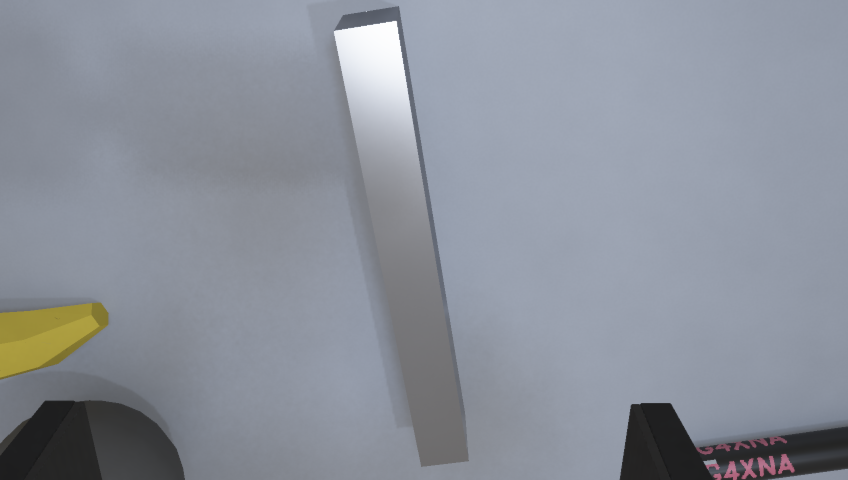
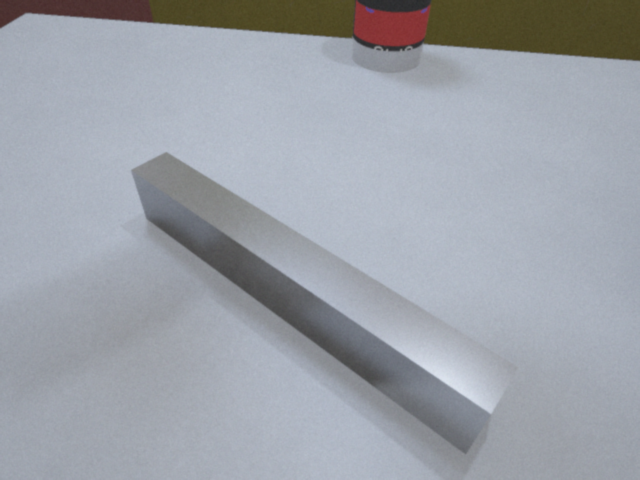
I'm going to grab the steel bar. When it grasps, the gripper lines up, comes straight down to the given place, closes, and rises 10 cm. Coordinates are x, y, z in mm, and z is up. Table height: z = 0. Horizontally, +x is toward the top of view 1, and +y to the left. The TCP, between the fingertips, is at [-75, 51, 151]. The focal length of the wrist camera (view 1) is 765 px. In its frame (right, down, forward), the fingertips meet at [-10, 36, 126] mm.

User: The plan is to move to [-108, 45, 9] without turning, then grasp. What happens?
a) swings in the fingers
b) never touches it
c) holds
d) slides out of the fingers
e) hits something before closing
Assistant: c

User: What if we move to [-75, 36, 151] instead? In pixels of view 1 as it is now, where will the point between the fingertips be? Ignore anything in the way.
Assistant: [449, 458]

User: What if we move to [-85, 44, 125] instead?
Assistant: [405, 406]
